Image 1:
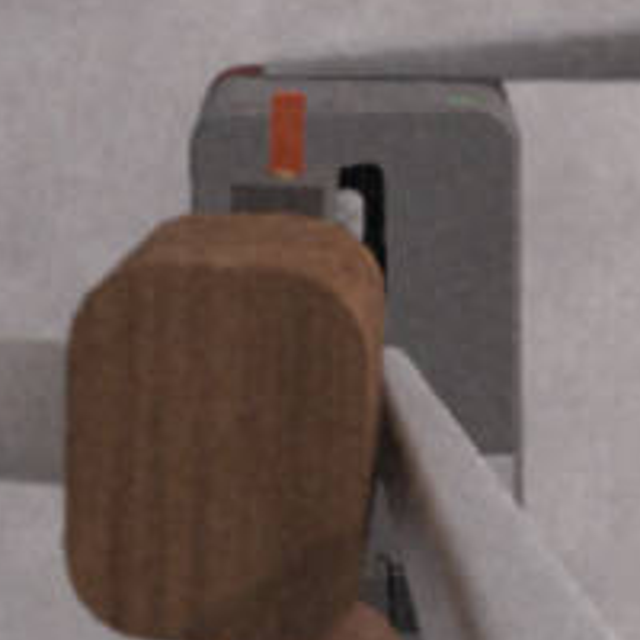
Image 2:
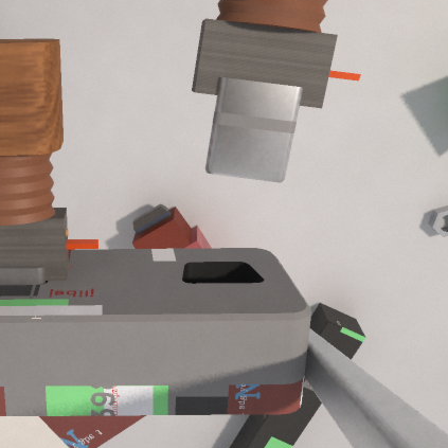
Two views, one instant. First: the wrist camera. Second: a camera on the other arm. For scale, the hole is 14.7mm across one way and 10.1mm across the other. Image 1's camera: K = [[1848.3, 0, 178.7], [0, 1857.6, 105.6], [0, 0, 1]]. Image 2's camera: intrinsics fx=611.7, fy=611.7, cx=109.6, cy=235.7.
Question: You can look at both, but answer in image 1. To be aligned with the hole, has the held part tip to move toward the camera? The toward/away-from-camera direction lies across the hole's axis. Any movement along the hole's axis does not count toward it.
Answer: No

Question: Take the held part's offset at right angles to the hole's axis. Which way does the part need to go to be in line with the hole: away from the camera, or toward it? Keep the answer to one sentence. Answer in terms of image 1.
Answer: It needs to go away from the camera.

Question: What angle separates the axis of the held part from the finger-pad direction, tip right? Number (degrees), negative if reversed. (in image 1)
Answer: 9

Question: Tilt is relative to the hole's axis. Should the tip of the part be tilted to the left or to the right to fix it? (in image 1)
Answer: The tip should be tilted to the left.

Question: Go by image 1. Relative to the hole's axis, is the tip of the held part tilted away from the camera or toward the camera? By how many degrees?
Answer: 7° away

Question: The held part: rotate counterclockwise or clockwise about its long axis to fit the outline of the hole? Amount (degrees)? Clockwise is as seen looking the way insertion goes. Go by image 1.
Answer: 3° counterclockwise

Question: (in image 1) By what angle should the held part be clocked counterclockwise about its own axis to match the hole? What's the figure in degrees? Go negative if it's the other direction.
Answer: 3
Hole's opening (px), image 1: (331,239)
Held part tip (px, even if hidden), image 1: (306,269)
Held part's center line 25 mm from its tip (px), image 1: (273,337)
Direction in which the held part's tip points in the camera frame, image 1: [0.16, -0.10, 0.98]
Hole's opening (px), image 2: (219,272)
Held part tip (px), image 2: (241,173)
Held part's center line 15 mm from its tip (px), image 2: (256,88)
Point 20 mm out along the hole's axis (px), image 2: (225,166)
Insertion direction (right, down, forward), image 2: [0.01, 0.94, 0.34]
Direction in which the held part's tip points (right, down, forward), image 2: [-0.12, 0.95, 0.28]
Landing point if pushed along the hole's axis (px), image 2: (235,268)
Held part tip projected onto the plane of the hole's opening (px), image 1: (311,207)
